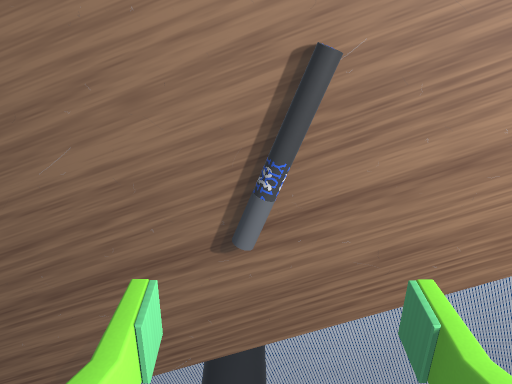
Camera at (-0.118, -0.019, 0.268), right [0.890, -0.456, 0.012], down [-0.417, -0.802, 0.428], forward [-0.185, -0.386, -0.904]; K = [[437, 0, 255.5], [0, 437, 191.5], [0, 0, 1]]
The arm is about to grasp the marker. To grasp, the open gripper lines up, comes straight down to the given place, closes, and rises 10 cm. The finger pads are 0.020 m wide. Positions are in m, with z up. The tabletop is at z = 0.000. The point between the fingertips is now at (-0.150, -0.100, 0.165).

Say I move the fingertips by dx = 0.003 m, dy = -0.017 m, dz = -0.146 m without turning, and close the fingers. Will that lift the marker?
No.

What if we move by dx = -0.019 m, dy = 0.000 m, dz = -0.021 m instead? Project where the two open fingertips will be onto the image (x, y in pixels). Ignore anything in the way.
(124, 286) and (330, 287)

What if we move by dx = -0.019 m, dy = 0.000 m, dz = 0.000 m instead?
(107, 329) and (343, 330)
